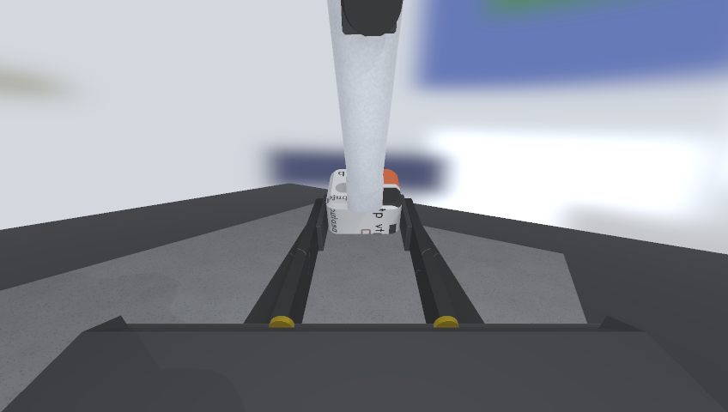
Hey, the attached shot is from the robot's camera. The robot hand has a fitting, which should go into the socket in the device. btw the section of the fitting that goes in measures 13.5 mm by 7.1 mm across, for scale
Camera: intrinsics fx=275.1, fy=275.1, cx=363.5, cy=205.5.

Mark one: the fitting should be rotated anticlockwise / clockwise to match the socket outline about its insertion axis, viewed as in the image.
clockwise
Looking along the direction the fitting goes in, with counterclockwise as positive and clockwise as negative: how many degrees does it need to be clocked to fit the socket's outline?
-8°
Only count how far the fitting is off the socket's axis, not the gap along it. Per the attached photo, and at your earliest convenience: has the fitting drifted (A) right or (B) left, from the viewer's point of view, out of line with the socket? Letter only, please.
A
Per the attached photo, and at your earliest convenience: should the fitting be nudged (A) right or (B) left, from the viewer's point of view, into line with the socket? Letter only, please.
B
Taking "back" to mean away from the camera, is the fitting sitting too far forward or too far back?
too far forward
